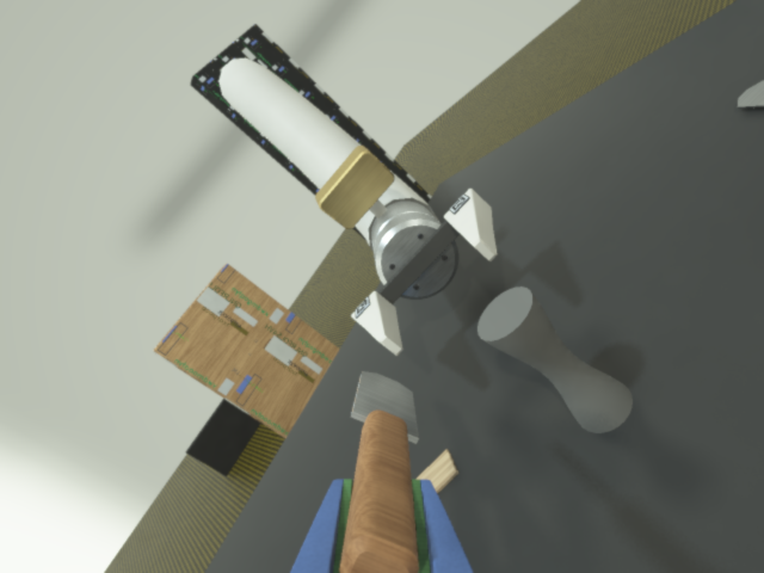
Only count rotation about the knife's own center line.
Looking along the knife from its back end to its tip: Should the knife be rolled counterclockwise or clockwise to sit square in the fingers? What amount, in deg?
counterclockwise, 23°

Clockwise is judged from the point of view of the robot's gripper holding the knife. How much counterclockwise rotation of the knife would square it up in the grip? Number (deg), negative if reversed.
23

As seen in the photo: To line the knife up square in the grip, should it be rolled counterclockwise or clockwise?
counterclockwise
